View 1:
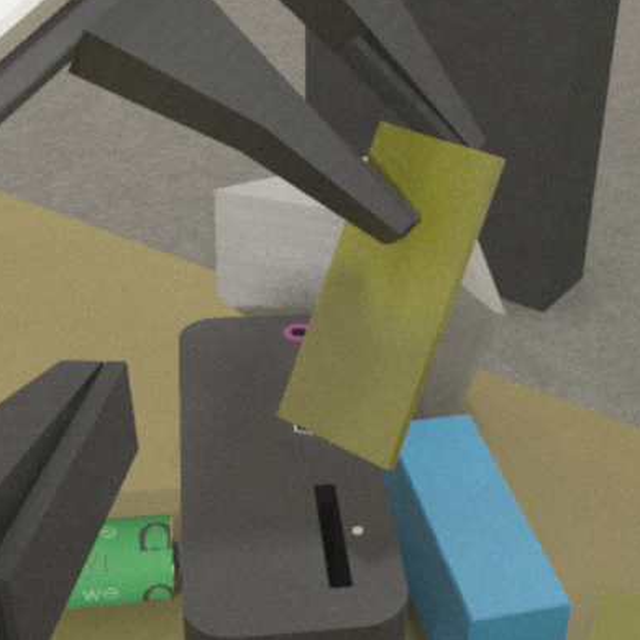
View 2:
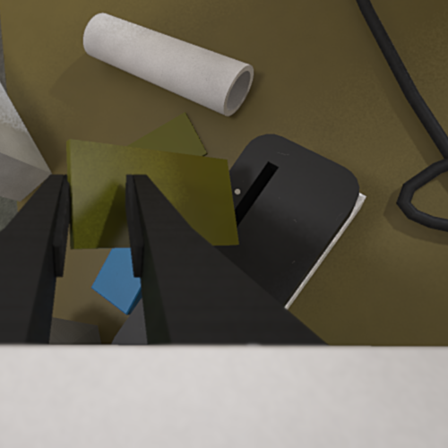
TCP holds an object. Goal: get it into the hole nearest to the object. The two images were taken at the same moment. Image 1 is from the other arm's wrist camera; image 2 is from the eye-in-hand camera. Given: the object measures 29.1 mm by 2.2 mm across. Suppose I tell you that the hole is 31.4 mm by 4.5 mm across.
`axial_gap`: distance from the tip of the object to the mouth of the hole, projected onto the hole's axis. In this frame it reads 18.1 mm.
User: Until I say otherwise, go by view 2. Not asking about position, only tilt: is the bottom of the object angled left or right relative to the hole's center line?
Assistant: right

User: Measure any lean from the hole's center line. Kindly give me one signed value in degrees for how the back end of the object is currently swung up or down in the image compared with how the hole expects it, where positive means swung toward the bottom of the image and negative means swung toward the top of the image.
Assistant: +4°

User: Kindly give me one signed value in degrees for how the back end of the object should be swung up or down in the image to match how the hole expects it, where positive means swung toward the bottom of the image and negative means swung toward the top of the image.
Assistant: -4°

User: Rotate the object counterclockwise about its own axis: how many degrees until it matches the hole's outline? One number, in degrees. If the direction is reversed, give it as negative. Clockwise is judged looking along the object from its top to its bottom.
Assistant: -39

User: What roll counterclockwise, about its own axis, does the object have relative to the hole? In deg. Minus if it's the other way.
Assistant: 39

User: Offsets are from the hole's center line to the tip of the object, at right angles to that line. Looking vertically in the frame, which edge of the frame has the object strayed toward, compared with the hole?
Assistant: The bottom edge

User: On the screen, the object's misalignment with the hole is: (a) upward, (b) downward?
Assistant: (b) downward

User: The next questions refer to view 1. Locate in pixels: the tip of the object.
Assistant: (333, 442)

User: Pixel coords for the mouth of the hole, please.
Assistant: (332, 533)

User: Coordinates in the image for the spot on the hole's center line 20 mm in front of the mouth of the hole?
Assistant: (334, 451)

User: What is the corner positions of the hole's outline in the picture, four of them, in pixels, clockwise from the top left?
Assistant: (313, 485), (335, 483), (353, 586), (329, 588)

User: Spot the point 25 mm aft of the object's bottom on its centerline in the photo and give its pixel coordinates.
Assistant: (376, 320)

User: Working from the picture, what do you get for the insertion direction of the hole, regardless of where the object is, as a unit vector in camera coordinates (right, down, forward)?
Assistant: [-0.08, 0.85, 0.52]

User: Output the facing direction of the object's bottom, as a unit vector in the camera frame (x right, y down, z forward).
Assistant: [-0.34, 0.94, 0.06]

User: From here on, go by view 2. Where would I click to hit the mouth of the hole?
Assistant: (249, 198)

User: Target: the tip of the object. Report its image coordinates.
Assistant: (230, 201)

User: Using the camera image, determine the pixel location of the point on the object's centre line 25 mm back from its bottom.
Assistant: (175, 198)

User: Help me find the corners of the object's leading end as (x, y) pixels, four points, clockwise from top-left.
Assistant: (222, 161), (227, 159), (239, 244), (234, 245)

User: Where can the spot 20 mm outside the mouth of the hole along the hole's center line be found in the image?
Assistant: (240, 188)

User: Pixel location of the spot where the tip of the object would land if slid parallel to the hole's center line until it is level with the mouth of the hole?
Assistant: (240, 209)

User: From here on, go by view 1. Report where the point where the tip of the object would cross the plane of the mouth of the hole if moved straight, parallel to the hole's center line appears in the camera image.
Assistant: (331, 516)
